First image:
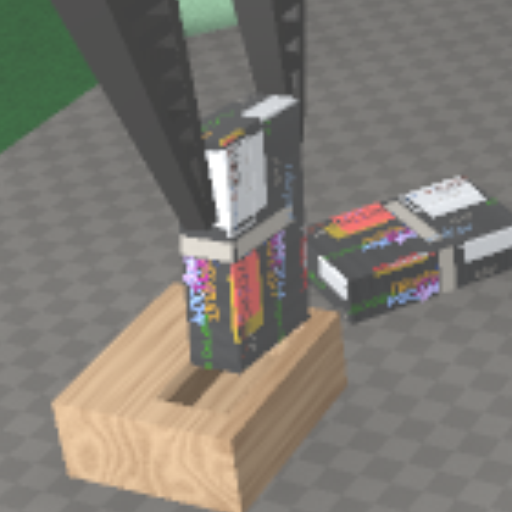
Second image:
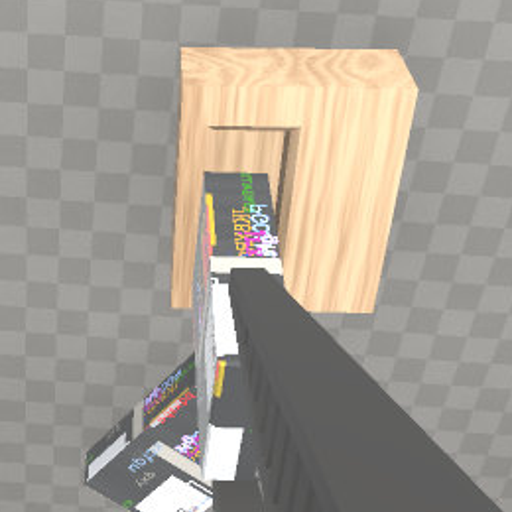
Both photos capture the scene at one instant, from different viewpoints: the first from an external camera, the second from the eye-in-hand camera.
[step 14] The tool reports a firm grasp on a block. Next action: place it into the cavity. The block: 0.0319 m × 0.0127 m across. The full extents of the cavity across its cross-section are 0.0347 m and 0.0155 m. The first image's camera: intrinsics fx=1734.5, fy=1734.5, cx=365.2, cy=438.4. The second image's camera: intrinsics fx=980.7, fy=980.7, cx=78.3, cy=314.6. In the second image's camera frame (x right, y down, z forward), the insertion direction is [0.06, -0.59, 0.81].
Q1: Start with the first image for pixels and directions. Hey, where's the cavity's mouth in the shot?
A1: [232, 361]

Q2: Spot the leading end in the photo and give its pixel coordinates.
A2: [252, 342]

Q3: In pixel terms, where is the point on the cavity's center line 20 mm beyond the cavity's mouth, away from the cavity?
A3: [220, 285]

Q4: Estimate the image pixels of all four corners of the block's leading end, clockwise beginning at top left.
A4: [194, 365], [263, 312], [306, 320], [240, 374]

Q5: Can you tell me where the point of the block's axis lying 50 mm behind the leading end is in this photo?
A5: [237, 129]

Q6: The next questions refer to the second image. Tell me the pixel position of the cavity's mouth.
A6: [245, 209]

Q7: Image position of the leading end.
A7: [227, 232]

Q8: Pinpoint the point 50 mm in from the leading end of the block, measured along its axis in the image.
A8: [244, 414]

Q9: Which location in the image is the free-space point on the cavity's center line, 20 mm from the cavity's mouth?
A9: [252, 260]

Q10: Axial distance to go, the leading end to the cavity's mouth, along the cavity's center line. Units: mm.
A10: 3 mm

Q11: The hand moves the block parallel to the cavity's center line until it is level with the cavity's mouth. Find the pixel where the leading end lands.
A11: [226, 224]

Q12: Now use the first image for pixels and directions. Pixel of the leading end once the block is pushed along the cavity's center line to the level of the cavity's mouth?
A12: [254, 354]

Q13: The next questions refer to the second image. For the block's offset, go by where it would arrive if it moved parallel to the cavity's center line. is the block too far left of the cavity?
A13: yes

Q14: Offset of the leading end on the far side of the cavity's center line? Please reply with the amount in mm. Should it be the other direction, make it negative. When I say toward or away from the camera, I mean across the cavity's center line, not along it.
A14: +3

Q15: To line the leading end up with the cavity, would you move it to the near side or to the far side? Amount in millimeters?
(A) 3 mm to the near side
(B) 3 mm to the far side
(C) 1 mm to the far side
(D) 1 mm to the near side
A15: A

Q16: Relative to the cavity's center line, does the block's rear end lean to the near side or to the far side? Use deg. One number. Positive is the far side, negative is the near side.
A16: +8

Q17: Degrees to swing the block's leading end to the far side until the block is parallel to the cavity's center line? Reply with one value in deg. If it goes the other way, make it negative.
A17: +8
